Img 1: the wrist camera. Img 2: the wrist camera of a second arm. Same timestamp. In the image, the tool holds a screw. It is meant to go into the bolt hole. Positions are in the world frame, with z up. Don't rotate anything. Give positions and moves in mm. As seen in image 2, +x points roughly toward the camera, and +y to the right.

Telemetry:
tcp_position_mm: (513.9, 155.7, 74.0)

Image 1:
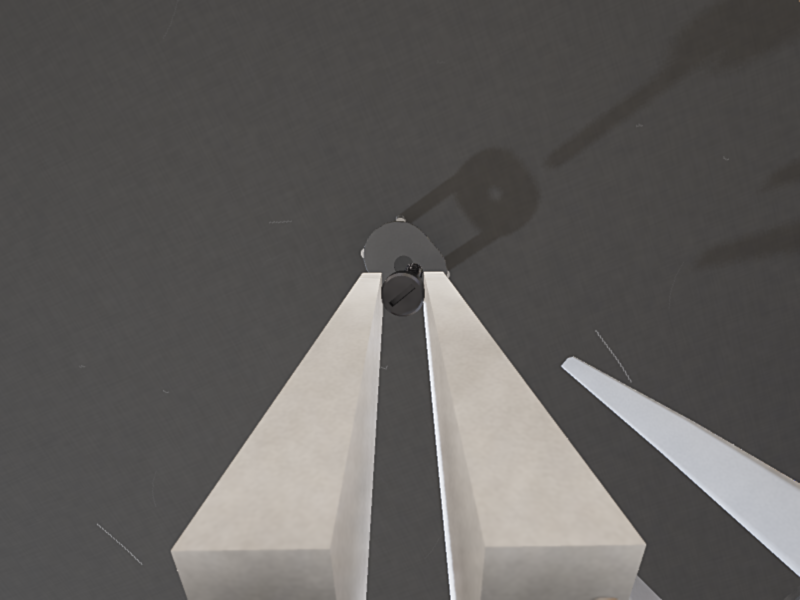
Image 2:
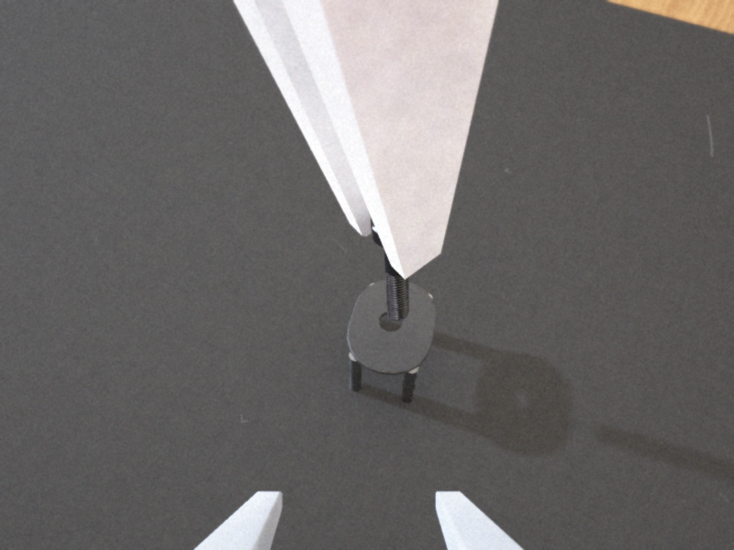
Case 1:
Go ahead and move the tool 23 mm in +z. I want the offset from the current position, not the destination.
(0.0, 0.0, 23.0)
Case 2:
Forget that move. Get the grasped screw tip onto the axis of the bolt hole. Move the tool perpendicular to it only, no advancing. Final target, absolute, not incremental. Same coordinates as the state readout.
(510.0, 153.4, 74.0)
